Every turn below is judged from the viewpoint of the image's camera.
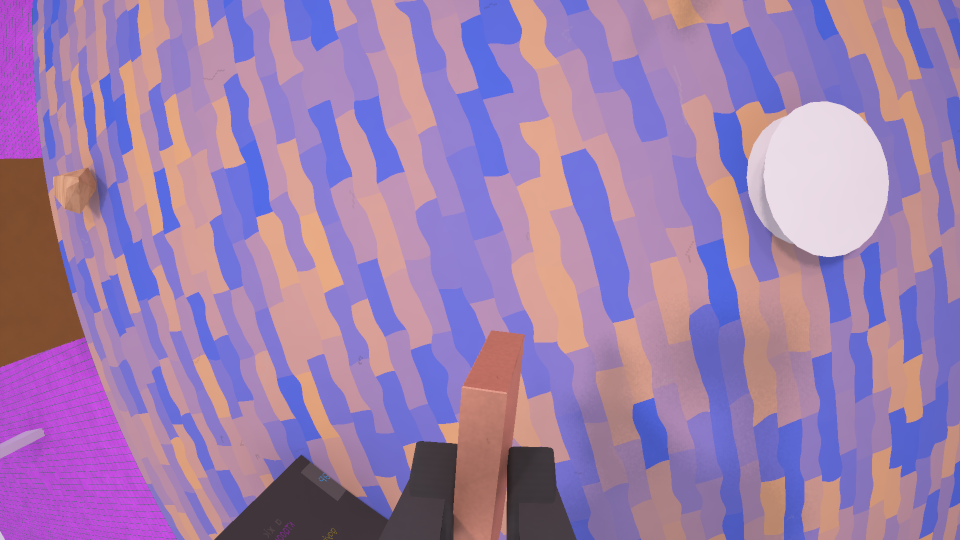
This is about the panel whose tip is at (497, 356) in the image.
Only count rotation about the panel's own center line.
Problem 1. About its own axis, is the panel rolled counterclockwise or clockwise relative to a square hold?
Clockwise
